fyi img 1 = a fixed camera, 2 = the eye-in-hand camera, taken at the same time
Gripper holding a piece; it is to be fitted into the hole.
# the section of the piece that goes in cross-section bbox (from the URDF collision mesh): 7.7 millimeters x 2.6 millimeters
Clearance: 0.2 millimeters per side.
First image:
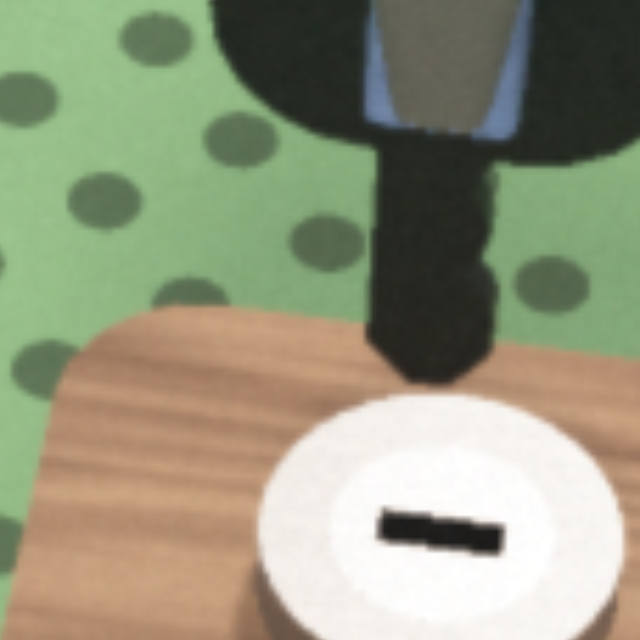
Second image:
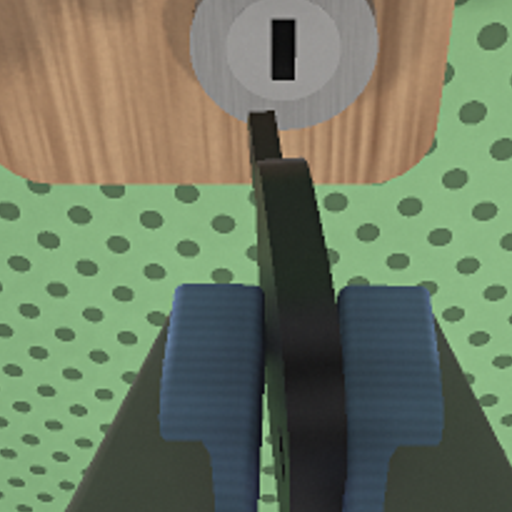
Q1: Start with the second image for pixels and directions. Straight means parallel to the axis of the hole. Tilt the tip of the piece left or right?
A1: Right

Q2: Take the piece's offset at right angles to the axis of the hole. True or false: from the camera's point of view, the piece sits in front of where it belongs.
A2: True

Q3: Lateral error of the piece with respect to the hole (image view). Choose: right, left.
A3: Left

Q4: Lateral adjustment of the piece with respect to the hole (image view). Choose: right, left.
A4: Right

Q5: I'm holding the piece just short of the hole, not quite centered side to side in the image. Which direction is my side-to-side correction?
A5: Rightward.
